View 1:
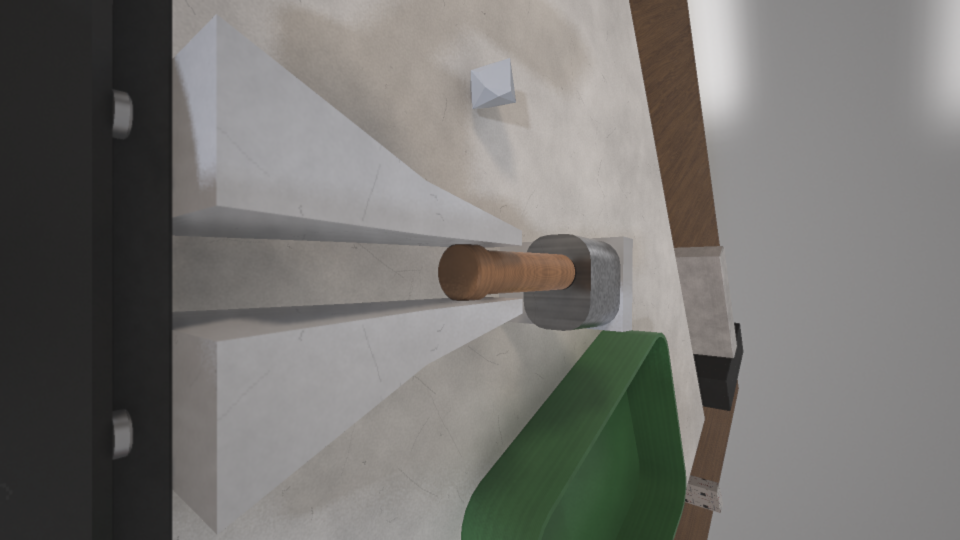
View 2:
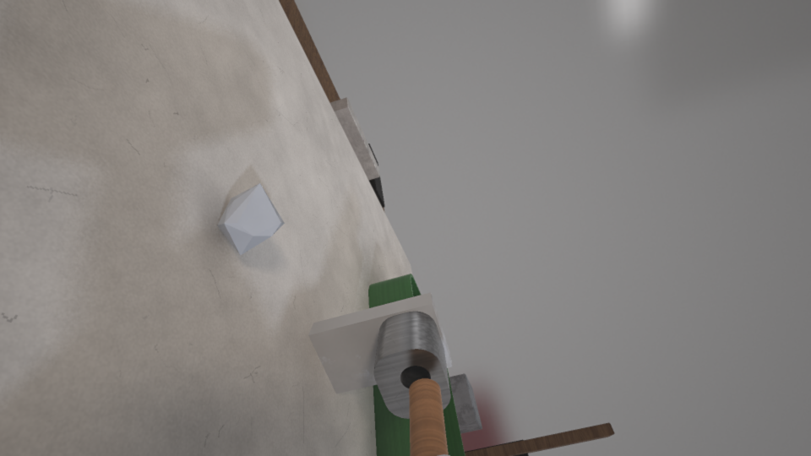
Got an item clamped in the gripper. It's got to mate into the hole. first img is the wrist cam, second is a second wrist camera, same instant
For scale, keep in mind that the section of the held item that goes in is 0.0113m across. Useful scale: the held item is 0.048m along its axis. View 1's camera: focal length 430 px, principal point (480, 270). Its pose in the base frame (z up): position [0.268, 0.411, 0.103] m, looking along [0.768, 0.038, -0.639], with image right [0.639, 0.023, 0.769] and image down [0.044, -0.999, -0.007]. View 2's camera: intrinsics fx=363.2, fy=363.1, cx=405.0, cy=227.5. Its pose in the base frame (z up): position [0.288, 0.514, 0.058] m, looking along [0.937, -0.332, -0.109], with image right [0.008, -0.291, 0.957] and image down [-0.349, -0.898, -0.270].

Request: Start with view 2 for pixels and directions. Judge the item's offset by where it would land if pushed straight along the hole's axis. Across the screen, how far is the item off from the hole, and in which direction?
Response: 3 mm to the right

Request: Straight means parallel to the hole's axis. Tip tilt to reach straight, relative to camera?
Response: 2° away from the camera.

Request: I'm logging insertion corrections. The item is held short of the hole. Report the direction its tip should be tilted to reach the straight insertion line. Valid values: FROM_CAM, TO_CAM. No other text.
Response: FROM_CAM
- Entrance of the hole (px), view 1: (560, 272)
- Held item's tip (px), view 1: (558, 271)
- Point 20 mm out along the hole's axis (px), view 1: (528, 270)
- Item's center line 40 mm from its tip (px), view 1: (479, 272)
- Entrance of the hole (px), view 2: (415, 378)
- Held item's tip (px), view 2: (424, 390)
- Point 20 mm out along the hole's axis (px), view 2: (416, 423)
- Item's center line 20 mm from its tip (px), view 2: (428, 442)
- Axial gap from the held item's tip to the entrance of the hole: 7 mm
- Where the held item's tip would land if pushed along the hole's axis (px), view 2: (423, 375)
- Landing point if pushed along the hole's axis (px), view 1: (569, 272)
